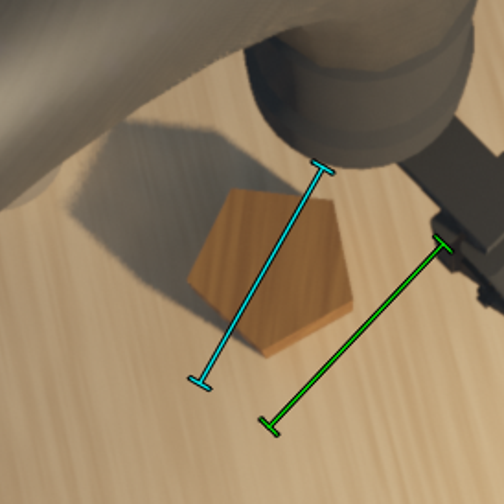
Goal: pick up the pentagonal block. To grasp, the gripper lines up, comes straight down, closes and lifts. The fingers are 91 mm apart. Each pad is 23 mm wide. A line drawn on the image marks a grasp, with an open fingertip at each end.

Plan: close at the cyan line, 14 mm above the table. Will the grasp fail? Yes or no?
No
